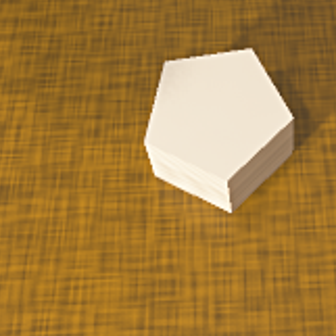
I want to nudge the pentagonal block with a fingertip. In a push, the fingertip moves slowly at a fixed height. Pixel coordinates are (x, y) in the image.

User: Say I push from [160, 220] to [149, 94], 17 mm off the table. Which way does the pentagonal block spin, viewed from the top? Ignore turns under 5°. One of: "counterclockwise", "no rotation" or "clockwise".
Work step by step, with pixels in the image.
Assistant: In the image, it goes mostly up.
The center of mass is at [218, 126].
The push's line passes left of the center of mass.
Pushing up, left of the center of mass, turns it clockwise.
Answer: clockwise
